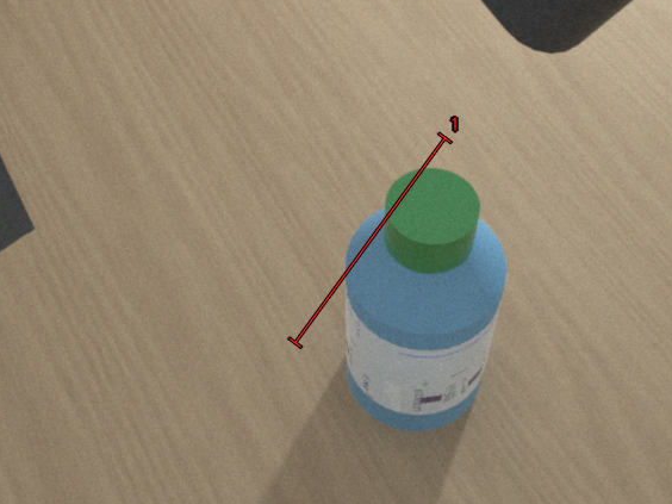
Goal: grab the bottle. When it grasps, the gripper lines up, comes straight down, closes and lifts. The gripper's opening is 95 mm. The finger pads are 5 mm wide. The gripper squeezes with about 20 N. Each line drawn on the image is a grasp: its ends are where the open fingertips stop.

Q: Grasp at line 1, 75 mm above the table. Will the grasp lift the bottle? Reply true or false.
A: false
